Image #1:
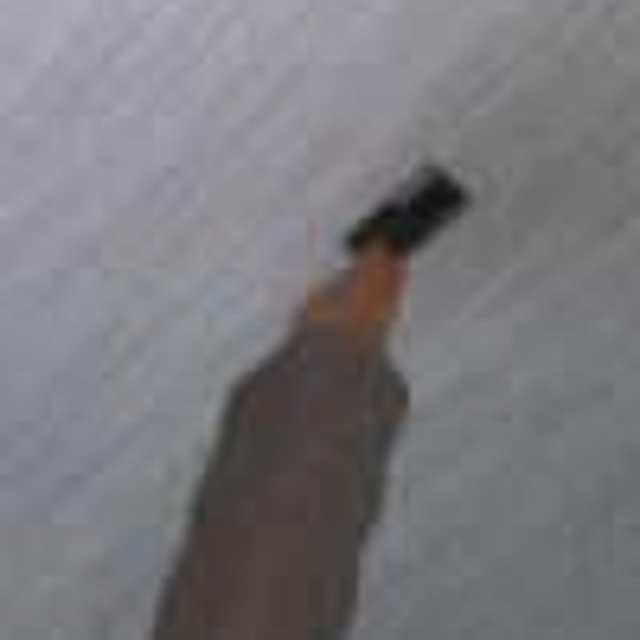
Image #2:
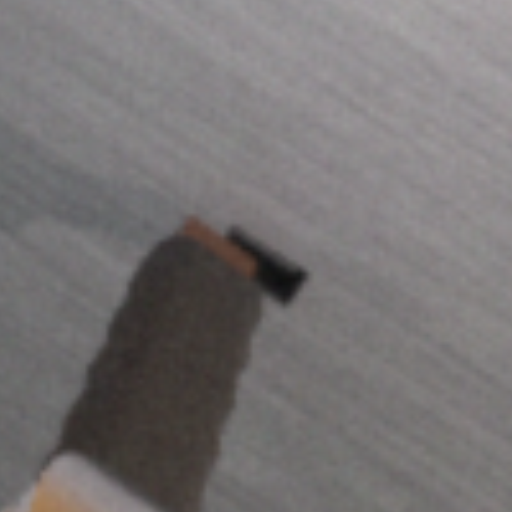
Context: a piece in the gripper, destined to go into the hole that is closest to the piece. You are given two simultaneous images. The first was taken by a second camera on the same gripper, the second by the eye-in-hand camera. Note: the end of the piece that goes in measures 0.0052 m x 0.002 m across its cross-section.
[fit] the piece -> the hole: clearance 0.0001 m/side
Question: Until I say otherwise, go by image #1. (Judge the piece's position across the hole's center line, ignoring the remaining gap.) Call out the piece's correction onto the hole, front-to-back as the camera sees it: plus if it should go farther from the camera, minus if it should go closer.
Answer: -2.8 mm
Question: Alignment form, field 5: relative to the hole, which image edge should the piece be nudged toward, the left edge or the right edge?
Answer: Right edge
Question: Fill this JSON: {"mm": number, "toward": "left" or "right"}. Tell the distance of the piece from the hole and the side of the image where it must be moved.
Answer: {"mm": 1.5, "toward": "right"}
